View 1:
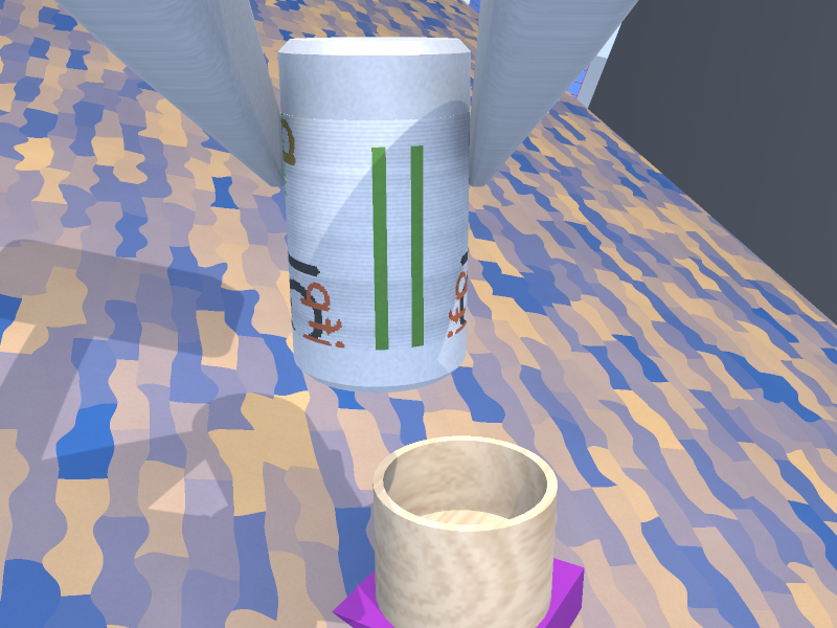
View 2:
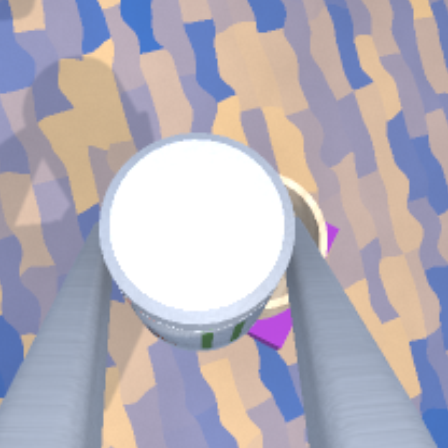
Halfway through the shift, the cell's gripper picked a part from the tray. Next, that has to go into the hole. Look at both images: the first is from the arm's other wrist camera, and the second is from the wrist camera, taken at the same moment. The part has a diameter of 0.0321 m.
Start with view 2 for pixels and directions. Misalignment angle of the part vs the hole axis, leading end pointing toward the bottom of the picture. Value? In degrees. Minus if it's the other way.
+1

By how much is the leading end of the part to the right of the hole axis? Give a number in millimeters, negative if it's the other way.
-16.4

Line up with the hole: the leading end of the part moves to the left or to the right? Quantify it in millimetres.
right, 16.4 mm

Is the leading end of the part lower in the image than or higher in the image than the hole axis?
lower

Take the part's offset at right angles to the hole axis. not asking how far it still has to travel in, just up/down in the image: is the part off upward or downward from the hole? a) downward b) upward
a

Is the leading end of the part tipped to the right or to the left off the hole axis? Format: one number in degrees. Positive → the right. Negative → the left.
0
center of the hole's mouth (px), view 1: x=464, y=478
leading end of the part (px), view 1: x=380, y=362
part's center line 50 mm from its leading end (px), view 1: x=375, y=88
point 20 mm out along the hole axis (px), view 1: x=466, y=396
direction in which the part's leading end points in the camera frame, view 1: [0.00, 0.95, 0.32]
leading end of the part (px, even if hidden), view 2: x=199, y=283
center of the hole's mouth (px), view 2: x=257, y=238
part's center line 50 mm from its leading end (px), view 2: x=197, y=234
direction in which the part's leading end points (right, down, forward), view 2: [-0.03, 0.38, 0.93]
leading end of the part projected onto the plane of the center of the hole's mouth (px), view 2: x=199, y=302
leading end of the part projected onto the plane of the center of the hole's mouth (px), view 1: x=383, y=523

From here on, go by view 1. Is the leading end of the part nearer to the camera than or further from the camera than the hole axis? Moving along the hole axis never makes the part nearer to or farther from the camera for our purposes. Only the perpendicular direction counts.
nearer

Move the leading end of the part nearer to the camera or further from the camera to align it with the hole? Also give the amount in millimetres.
further, 17.7 mm
